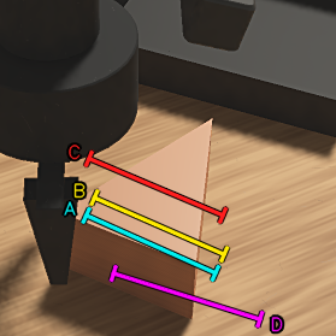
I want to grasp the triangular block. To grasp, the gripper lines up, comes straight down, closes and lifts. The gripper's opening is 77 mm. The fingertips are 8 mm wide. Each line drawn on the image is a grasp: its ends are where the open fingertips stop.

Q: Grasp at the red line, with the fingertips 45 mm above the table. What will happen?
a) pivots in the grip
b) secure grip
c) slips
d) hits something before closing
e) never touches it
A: e
